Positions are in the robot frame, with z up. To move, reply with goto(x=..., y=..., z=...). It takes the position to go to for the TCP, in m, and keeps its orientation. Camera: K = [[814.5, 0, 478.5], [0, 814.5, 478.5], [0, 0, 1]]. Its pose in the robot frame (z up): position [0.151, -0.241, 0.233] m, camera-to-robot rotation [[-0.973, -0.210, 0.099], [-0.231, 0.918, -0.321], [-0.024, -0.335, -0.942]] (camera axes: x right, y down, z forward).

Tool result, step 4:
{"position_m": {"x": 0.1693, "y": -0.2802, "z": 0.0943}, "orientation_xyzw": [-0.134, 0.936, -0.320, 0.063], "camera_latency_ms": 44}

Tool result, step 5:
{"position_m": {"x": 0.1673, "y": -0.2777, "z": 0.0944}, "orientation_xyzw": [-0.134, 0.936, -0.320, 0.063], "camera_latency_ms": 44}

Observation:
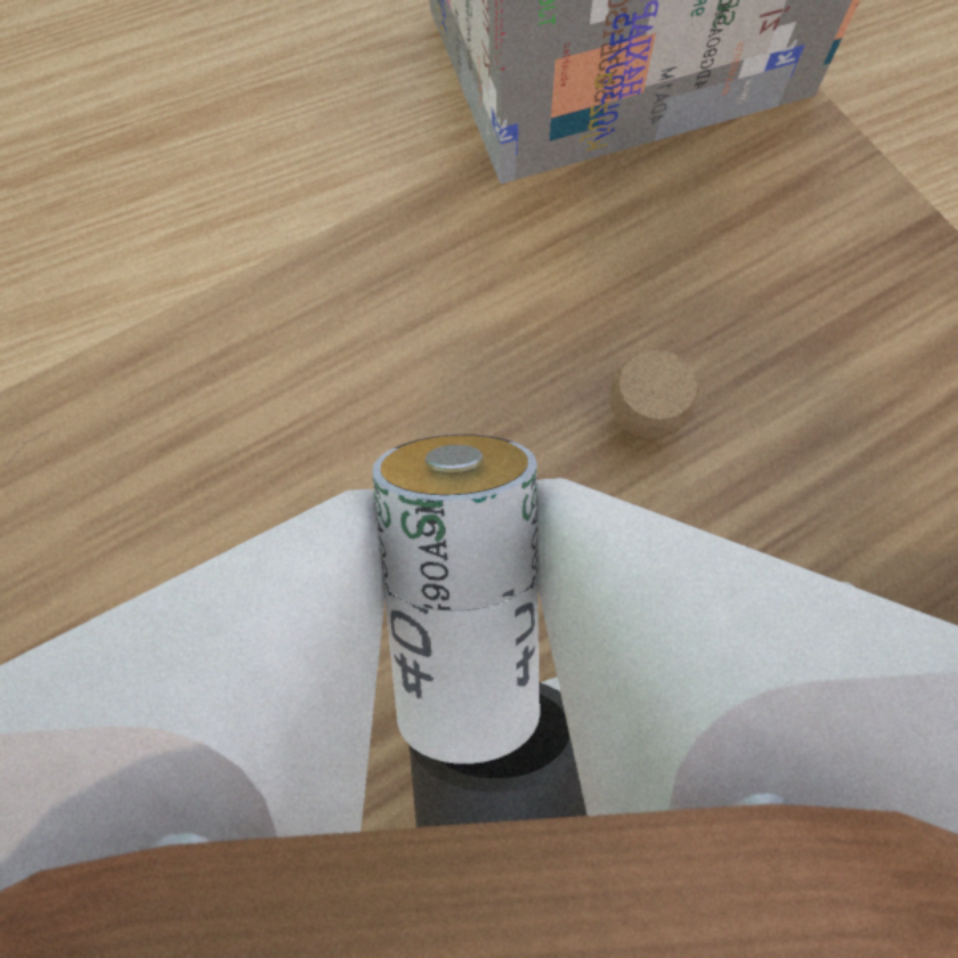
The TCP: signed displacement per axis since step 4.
{"x": -0.0020, "y": 0.0025, "z": 0.0001}
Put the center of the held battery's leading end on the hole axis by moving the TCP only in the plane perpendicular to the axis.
goto(x=0.1625, y=-0.2800, z=0.0932)
